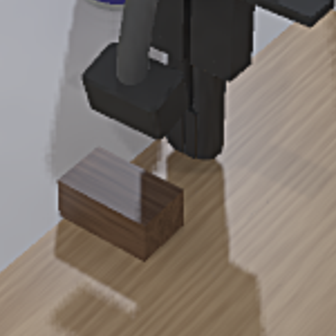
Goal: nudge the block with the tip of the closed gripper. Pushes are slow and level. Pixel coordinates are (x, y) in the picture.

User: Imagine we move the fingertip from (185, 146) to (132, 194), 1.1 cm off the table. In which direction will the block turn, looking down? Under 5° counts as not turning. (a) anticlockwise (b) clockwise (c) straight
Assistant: c
